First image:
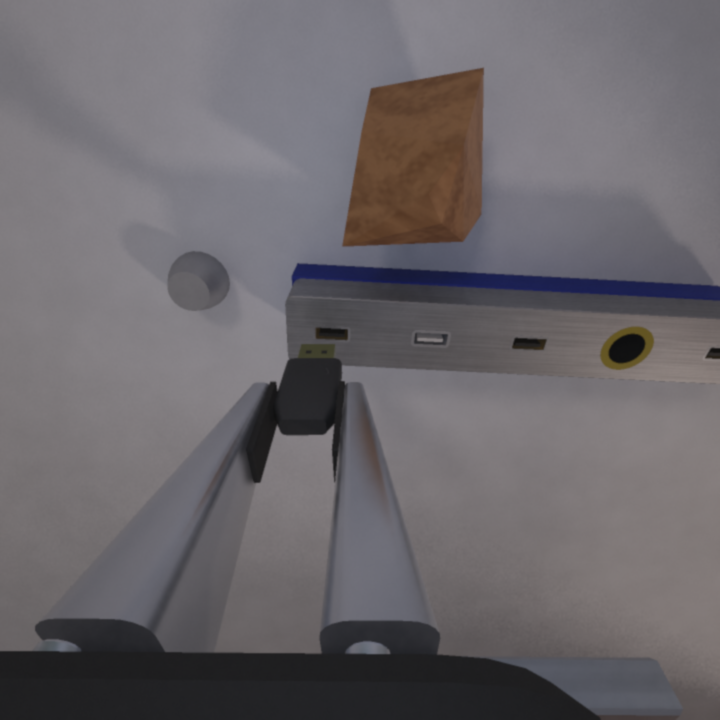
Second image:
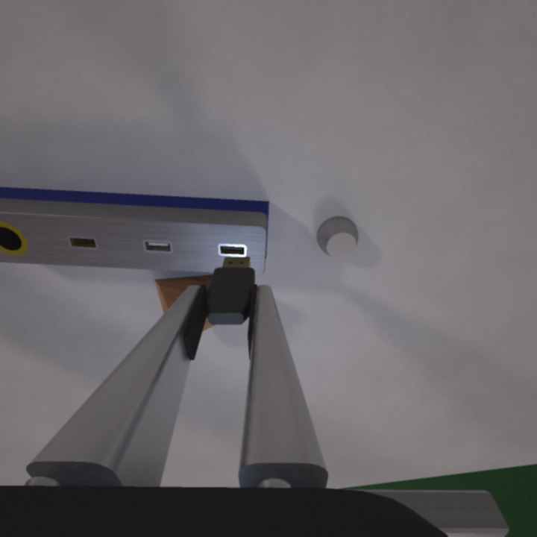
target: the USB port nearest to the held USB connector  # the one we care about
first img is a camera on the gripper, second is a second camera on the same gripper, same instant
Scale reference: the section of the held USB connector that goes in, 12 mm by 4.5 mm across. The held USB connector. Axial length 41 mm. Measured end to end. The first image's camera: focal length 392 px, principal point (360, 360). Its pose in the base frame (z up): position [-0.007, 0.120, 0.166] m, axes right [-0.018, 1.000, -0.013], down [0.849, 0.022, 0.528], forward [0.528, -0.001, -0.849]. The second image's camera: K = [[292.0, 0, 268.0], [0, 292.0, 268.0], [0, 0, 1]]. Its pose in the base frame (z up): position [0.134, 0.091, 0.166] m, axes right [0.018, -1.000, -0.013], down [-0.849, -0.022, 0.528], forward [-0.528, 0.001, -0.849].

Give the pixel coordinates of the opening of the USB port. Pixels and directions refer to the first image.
(331, 333)
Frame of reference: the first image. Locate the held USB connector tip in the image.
(318, 349)
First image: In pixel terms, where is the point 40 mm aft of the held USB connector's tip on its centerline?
(303, 424)
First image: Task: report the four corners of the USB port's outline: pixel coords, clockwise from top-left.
(315, 327), (348, 329), (347, 340), (315, 338)
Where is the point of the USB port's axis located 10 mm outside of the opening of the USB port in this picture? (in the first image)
(329, 347)
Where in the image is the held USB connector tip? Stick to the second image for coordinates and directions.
(237, 260)
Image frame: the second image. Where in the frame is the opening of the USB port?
(232, 250)
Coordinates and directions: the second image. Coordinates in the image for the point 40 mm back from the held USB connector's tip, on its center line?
(226, 317)
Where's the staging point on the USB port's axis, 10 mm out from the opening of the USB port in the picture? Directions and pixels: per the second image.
(229, 260)
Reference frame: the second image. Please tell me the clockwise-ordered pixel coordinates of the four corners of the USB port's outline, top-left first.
(220, 245), (244, 246), (244, 255), (220, 253)
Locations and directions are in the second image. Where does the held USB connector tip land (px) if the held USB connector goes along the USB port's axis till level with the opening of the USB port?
(239, 249)
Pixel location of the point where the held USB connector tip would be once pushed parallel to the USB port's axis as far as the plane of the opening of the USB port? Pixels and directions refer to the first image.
(321, 334)
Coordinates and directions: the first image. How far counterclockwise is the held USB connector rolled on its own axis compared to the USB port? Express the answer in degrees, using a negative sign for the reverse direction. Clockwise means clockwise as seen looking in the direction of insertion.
4
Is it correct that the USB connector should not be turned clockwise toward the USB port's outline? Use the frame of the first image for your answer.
No
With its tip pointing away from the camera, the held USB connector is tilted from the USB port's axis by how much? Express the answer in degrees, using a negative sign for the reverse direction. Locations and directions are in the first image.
0
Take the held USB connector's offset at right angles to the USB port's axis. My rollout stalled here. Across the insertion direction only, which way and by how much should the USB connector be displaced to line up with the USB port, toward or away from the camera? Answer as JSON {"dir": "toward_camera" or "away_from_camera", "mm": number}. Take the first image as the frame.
{"dir": "toward_camera", "mm": 1}
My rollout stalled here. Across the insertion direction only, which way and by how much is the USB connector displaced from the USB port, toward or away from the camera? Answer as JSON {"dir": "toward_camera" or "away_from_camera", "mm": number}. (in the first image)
{"dir": "away_from_camera", "mm": 1}
